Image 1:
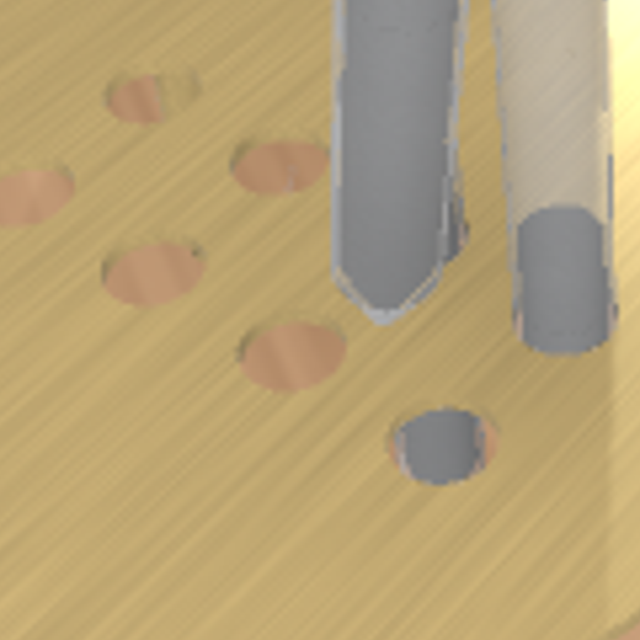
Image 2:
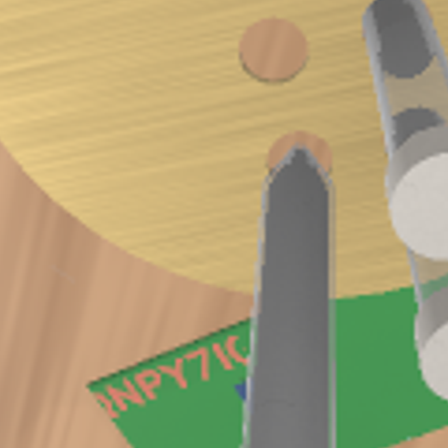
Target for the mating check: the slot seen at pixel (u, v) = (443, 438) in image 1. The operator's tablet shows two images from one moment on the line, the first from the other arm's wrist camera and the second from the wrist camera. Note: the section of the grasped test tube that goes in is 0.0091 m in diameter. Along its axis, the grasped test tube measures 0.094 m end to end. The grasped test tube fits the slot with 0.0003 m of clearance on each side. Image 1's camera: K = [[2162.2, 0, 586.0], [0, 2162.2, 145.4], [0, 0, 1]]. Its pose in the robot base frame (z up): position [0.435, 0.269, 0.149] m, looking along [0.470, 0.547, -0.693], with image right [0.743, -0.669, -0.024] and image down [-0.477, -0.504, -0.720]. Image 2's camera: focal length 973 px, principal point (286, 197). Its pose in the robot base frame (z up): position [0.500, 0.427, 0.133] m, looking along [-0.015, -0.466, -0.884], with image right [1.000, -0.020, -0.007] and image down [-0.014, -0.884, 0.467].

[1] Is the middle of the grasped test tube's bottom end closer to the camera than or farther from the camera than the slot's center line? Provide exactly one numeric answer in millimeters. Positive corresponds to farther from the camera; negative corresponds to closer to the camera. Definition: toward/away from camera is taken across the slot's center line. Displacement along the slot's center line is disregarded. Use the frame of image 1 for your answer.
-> 6

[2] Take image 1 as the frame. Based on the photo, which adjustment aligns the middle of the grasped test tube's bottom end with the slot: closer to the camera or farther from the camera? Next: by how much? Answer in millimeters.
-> closer, 6 mm

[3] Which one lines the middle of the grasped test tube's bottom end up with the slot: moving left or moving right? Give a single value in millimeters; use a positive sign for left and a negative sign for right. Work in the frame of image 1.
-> -4

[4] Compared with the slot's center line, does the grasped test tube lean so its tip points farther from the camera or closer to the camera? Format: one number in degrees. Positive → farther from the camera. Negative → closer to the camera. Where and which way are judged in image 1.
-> 12

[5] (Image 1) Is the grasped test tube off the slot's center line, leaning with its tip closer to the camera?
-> no
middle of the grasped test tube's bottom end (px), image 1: (383, 313)
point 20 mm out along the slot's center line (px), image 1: (425, 278)
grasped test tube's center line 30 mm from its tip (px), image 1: (395, 101)
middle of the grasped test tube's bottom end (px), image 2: (299, 150)
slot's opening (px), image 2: (299, 161)
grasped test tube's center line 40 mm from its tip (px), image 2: (290, 393)
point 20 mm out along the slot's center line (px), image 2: (300, 229)
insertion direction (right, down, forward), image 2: [0.01, -0.47, 0.88]
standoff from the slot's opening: 10 mm
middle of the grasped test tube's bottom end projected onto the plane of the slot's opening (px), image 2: (299, 119)
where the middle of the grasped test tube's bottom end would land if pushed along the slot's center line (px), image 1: (394, 394)
